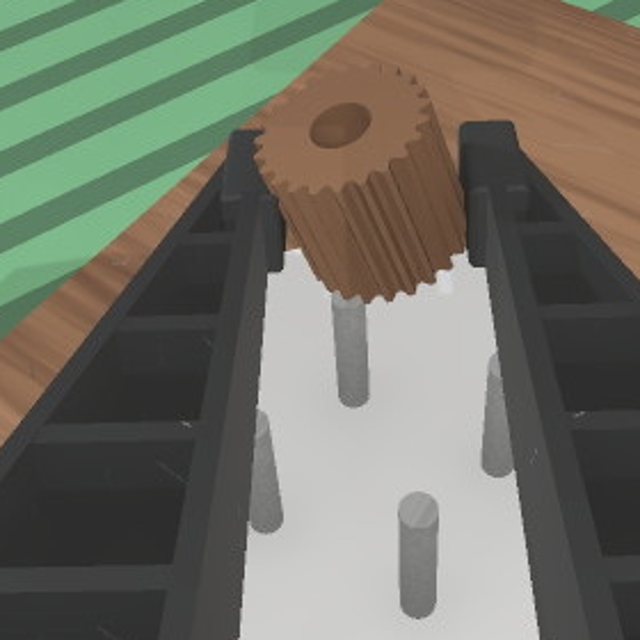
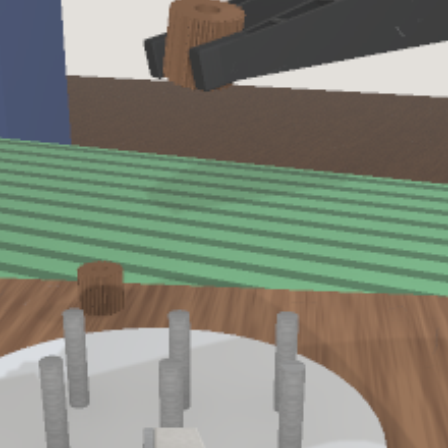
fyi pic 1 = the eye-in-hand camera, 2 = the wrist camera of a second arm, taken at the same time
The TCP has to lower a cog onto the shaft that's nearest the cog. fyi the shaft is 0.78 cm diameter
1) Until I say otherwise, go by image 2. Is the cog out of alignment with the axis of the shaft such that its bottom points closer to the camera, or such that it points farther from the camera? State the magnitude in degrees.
14 deg farther
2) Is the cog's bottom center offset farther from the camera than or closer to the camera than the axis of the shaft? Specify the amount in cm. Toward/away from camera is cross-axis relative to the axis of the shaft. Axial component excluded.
0.13 cm closer
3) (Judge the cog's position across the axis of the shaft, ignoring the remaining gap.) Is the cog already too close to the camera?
Yes
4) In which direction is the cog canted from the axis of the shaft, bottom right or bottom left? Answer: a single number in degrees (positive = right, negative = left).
-7
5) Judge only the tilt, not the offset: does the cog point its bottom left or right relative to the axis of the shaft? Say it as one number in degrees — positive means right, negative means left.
-7
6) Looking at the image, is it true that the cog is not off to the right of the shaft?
No
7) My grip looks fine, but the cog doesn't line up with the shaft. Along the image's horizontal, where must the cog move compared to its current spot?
To the left of it.
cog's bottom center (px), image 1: (389, 235)
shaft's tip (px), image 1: (418, 509)
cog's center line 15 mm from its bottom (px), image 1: (355, 160)
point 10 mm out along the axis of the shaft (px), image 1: (418, 482)
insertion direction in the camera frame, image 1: [0.05, 0.71, 0.70]
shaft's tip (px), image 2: (179, 314)
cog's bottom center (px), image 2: (198, 76)
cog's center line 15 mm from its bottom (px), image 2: (204, 29)
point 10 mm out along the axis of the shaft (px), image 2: (178, 288)
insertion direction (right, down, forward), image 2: [0.02, 0.91, 0.41]
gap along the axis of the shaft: 8.40 cm
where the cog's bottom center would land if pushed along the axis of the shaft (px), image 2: (199, 315)
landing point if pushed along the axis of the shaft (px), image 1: (395, 539)
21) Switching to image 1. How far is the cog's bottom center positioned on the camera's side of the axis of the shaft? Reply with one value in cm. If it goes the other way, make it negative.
0.63
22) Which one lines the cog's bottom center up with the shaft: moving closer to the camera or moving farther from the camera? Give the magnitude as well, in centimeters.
0.63 cm farther
